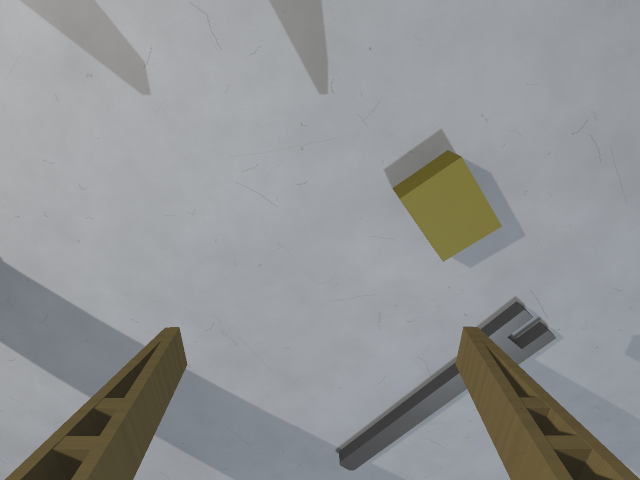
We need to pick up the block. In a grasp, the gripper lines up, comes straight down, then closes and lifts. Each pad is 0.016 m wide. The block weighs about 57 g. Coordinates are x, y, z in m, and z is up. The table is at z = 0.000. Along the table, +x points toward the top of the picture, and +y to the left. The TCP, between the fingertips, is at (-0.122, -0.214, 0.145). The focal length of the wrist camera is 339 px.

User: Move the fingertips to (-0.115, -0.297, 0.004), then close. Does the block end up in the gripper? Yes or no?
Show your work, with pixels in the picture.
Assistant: Open fingertips: (372, 201) and (504, 201)
Their height above the table: 0.004 m
Way in: clear.
The fingers overlap it by 0.021 m from their tips.
Width at the pads: 0.053 m
Once gripped, the pads press on it about 15° from head-on.
Weight: about 57 g
Center of mass: (445, 206), 0.002 m horizontally from the middle of where it's gripped
The pads can hold that.
Answer: Yes

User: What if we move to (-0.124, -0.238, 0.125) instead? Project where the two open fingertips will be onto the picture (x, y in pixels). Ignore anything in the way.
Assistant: (264, 315) and (501, 314)

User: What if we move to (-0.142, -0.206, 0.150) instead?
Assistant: (163, 401) and (431, 401)

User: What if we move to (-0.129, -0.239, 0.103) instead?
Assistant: (273, 295) and (476, 294)
